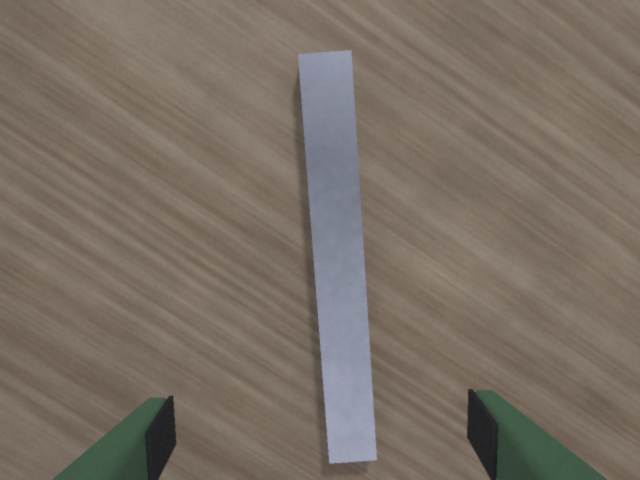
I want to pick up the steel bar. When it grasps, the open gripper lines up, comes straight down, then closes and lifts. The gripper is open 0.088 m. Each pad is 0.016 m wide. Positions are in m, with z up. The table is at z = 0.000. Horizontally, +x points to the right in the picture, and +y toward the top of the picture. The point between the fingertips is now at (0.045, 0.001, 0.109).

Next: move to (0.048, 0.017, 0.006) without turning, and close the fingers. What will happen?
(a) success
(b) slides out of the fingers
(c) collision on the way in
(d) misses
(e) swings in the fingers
a
